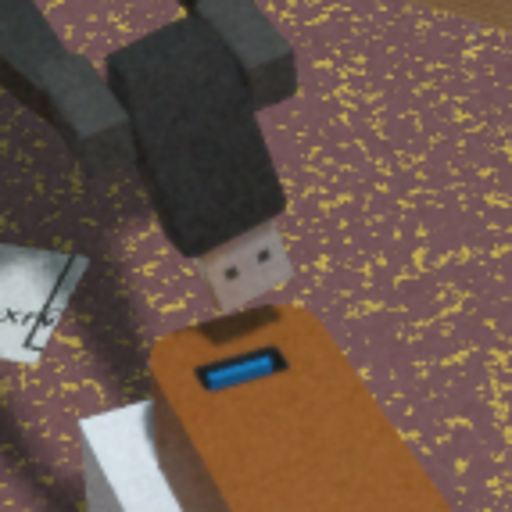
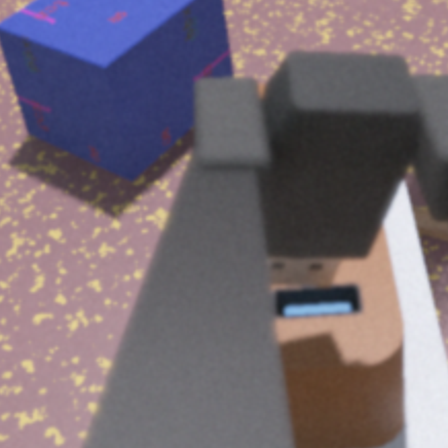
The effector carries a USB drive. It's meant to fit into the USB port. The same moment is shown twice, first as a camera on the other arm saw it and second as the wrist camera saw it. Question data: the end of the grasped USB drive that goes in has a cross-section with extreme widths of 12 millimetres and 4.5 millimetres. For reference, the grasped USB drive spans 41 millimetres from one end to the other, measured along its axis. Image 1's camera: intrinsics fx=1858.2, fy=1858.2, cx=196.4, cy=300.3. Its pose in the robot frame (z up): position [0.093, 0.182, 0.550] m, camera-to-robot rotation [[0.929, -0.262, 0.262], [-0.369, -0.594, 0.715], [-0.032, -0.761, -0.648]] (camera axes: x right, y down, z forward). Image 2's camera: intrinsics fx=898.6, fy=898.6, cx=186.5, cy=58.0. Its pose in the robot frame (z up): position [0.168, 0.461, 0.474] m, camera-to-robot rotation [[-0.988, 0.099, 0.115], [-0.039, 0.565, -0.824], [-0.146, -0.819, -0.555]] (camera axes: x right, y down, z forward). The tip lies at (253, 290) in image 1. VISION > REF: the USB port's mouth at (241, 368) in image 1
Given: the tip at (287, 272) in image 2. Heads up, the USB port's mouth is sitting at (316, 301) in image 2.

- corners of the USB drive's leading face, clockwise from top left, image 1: (212, 304), (282, 265), (295, 277), (224, 316)
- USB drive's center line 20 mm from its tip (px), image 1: (208, 176)
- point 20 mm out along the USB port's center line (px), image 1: (239, 262)
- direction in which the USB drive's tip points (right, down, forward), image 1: [0.33, 0.79, 0.51]
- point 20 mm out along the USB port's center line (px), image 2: (307, 204)
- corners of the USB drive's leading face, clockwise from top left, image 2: (244, 257), (327, 258), (331, 287), (247, 285)
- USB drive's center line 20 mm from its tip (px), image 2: (314, 192)
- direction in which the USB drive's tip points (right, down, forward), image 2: [-0.08, 0.67, 0.74]
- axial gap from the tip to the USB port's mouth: 10.9 mm
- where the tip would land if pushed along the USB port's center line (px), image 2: (294, 322)
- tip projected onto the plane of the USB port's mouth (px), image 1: (254, 346)

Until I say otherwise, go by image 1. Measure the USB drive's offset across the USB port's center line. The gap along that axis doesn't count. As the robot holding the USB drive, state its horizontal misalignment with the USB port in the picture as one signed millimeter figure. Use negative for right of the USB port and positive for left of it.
-2.0 mm

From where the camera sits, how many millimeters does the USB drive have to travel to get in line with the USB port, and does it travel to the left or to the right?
2.0 mm, to the left

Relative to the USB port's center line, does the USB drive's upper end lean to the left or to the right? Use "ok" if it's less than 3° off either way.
left

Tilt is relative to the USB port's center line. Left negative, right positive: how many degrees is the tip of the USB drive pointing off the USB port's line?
17°

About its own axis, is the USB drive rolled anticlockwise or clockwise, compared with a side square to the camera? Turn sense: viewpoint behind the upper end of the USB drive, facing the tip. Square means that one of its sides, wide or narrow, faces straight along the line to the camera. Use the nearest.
anticlockwise

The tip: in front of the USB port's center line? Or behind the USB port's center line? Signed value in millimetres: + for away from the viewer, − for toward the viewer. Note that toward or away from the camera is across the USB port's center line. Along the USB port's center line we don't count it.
4.8

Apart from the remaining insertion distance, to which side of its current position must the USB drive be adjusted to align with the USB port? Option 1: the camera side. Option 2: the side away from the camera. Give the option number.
1

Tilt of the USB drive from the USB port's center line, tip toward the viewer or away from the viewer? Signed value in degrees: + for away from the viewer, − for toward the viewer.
-7

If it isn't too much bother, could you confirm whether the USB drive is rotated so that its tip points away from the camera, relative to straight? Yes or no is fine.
No

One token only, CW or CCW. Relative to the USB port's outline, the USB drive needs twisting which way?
CW

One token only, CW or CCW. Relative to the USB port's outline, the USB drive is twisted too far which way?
CCW

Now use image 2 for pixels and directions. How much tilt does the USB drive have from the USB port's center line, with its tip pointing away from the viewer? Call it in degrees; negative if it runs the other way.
14
